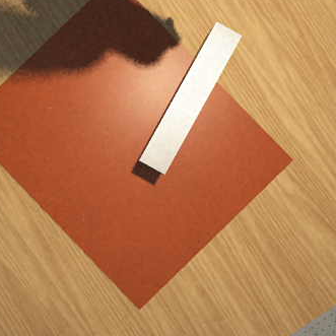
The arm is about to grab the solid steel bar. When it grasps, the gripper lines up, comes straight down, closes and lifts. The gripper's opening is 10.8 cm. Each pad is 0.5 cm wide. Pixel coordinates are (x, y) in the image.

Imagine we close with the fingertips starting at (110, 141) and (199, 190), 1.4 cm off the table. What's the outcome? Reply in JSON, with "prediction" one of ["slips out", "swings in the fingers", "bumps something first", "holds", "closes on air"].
{"prediction": "swings in the fingers"}
